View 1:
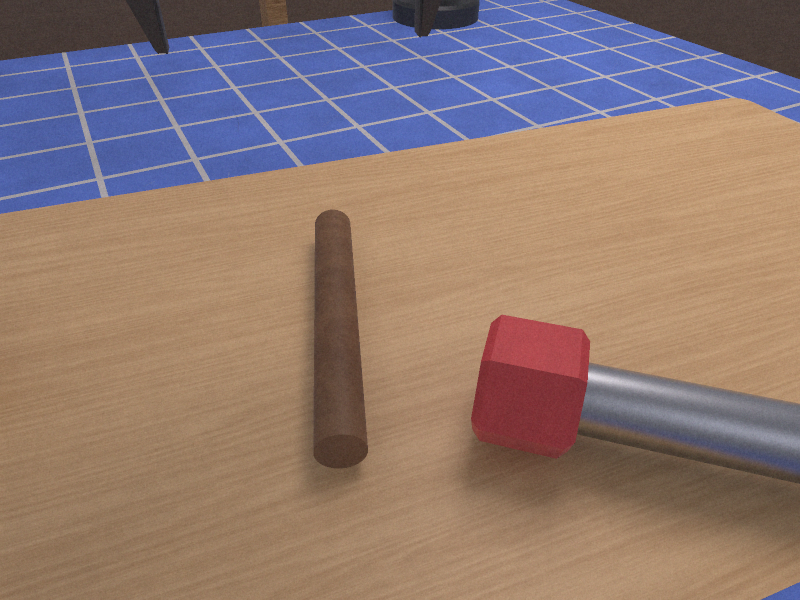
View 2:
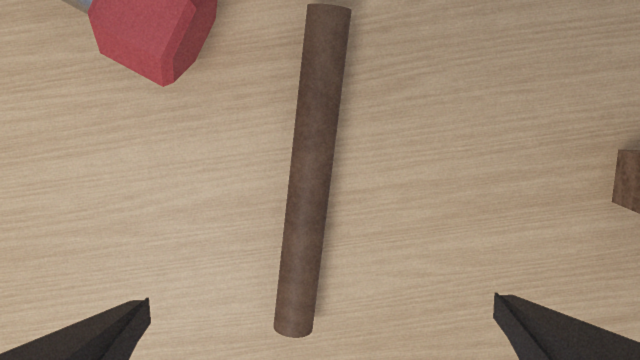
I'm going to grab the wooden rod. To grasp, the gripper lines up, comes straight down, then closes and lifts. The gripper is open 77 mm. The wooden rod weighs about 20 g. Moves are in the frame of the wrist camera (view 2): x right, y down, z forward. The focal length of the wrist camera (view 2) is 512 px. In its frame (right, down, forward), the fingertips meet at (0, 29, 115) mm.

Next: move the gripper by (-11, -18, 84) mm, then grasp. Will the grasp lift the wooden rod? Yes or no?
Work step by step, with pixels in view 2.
Open fingertips: (192, 208) and (390, 205)
Their height above the table: 28 mm
Way in: clear.
Between the pads: nothing. They close 10 mm short of it.
Answer: No

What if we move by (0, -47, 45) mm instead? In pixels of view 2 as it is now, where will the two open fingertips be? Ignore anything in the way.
(197, 124) and (444, 120)

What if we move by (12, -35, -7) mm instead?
(198, 151) and (562, 146)

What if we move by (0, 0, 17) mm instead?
(172, 293) and (471, 289)

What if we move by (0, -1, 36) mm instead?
(191, 276) and (451, 272)

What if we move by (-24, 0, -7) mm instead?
(27, 318) and (391, 312)
